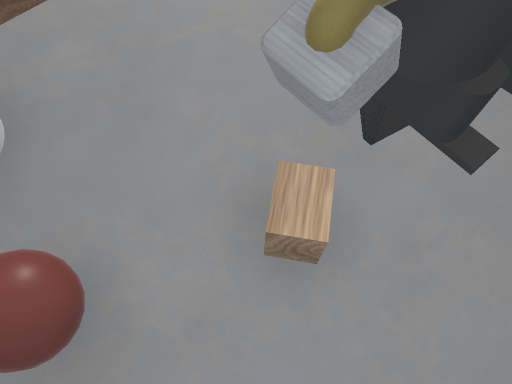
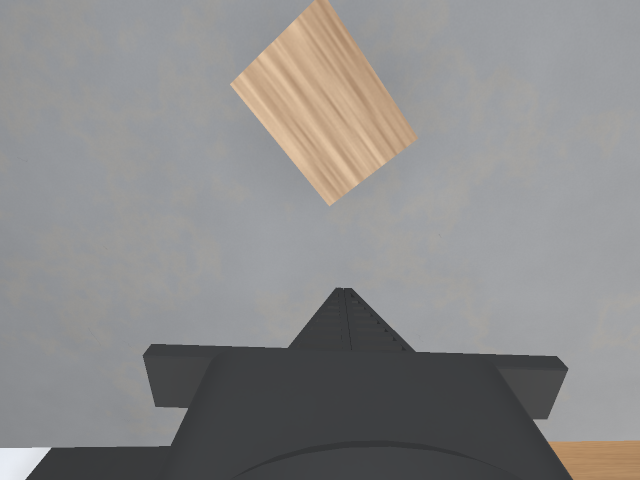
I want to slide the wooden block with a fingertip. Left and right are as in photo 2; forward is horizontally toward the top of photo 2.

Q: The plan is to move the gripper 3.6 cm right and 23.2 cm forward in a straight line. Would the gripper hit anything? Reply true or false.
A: true
